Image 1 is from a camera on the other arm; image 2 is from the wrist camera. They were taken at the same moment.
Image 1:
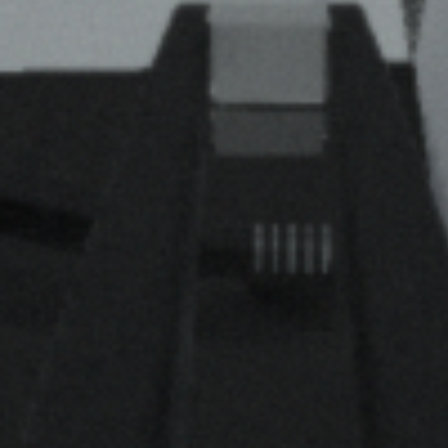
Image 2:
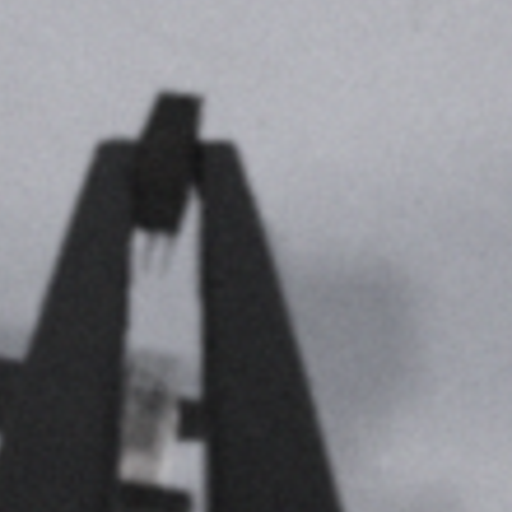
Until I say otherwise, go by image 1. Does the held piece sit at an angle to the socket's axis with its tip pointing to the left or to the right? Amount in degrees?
0°
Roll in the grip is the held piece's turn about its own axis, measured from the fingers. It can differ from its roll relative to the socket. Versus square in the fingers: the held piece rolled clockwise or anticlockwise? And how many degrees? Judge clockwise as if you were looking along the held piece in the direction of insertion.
Clockwise, 10°
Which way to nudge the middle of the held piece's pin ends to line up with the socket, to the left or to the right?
Left
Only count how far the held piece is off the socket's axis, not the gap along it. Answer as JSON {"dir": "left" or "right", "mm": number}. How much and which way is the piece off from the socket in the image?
{"dir": "right", "mm": 3.5}
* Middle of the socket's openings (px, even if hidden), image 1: (269,137)
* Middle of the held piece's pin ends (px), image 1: (292,235)
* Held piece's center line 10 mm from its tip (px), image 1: (291,276)
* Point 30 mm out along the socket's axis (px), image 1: (269,274)
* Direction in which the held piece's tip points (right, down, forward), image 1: [0.00, -0.83, -0.55]
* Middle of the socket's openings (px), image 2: (150,382)
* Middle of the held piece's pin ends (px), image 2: (161,252)
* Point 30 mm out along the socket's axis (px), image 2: (165,202)
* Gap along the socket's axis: 19.9 mm
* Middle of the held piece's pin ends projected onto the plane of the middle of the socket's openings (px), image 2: (151,366)
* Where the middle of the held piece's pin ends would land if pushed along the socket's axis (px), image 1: (294,139)
